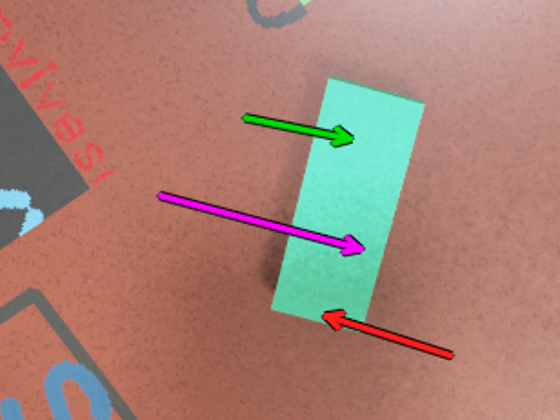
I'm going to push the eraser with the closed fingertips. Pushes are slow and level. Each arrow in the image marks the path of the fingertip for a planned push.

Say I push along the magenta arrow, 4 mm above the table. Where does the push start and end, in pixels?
From [160, 195] to [359, 248]

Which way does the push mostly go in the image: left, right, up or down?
right

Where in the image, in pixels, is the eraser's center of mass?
[346, 205]

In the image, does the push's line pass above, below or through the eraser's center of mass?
Below it

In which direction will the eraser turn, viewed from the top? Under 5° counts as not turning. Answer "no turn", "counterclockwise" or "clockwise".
counterclockwise
